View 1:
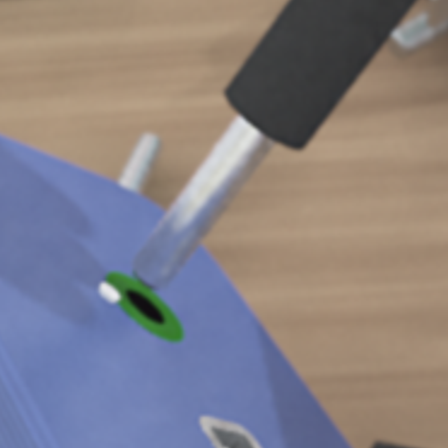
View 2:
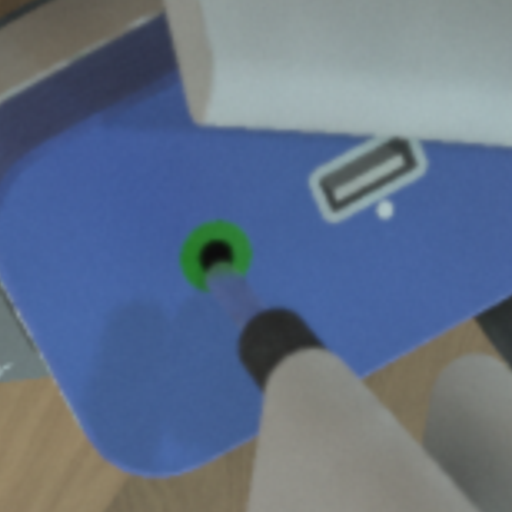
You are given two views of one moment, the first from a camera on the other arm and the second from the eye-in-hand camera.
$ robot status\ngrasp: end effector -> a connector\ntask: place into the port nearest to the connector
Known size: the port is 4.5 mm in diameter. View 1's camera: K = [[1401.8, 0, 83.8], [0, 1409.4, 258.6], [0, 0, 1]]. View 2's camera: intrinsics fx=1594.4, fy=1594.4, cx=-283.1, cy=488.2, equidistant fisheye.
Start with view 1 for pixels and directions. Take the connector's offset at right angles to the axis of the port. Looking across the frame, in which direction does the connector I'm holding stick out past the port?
To the left.

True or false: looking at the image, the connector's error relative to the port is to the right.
False

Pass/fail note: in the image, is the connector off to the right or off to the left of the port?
Off to the left

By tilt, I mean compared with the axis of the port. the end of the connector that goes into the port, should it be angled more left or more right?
left

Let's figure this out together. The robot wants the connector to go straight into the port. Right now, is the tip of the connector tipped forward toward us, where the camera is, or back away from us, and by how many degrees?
Back away from us, 4 degrees.

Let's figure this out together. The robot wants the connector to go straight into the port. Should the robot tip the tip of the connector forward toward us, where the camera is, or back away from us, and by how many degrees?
Forward toward us, 4 degrees.
